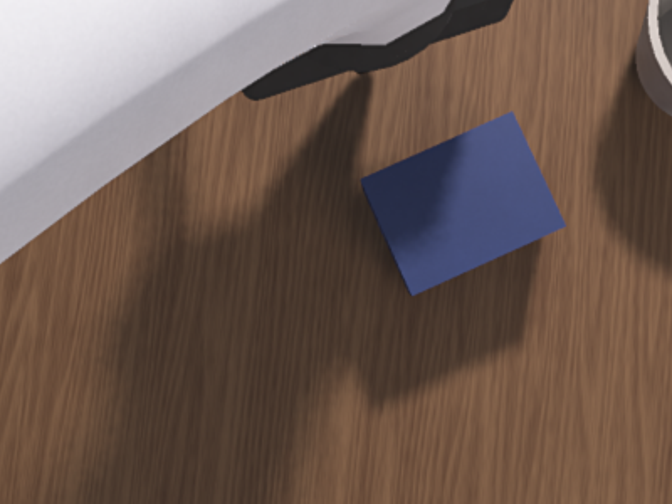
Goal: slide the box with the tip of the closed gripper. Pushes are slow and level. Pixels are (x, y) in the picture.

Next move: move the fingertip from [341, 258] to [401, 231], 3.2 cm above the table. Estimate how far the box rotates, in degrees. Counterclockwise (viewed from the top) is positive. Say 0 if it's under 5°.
0

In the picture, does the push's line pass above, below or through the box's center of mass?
Through it

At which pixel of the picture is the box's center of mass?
[457, 207]

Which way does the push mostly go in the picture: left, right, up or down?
right
